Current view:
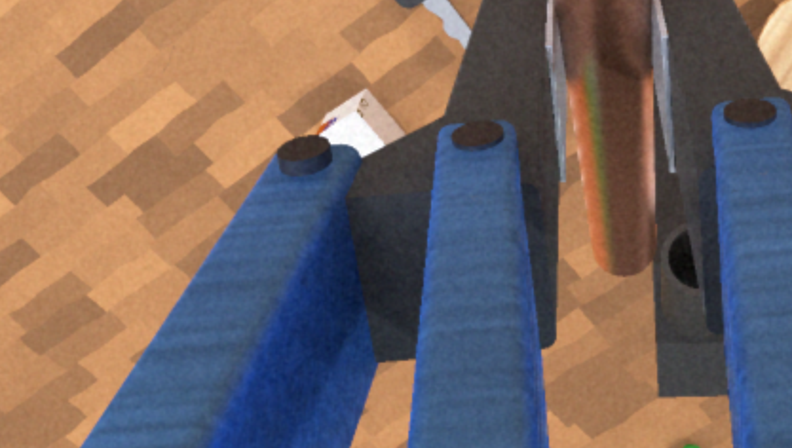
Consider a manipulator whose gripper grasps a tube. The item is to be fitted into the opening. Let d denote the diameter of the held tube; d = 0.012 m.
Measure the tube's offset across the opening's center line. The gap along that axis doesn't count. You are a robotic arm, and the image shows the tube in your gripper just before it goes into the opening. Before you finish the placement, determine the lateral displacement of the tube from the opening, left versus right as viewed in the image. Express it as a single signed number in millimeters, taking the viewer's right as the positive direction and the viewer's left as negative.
-15 mm
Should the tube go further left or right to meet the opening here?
right
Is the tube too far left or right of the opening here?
left
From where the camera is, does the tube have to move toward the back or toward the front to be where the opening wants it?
back
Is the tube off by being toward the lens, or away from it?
Toward the lens, 3 mm.
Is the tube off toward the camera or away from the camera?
toward the camera
